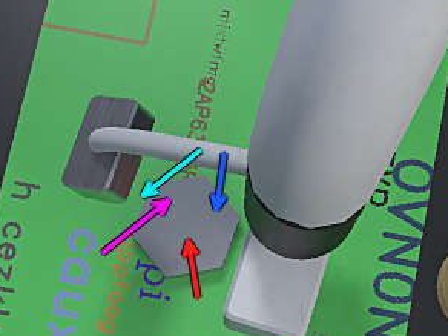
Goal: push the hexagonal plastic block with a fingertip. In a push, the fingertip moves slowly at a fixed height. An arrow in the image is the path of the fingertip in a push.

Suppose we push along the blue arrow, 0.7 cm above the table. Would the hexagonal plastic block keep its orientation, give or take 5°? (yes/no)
no
